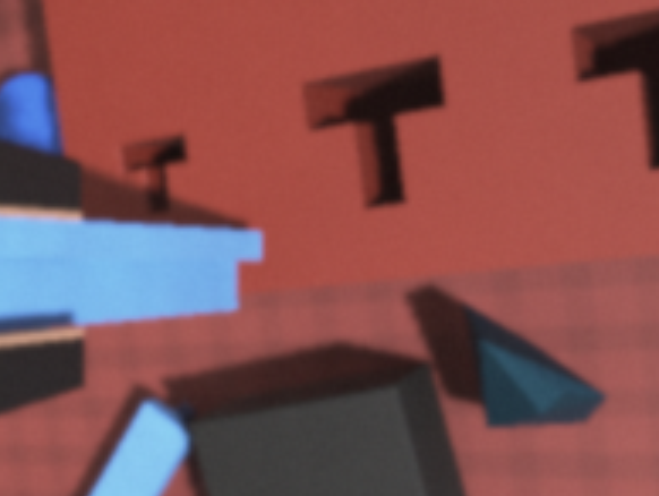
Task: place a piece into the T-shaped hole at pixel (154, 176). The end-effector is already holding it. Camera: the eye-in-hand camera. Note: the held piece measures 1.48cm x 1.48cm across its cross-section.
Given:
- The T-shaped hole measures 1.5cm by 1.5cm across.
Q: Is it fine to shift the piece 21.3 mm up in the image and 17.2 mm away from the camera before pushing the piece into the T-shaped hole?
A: Not yet. Swing the piece's rear end 5 degrees down in the image, pivoting on its tip. Roll it 5 degrees counterclockwise, as seen from its rear end. Then make that move, and push it straight in.
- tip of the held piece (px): (226, 271)
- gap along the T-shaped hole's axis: 9.1 mm
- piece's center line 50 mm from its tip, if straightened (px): (99, 304)
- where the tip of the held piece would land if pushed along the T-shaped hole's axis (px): (244, 266)
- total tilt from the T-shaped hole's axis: 5 degrees
